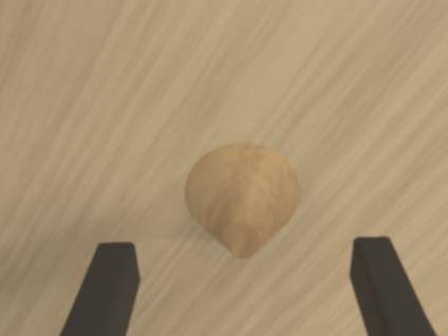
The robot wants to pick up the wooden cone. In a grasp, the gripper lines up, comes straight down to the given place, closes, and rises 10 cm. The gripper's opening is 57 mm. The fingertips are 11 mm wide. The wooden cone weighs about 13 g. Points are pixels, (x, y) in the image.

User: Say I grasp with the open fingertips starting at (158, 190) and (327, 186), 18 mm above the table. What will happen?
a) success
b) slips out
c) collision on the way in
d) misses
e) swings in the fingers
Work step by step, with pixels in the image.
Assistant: Way in: clear.
The fingers overlap it by 7 mm from their tips.
They meet a corner or a slope.
That's too steep for friction to hold.
Answer: b
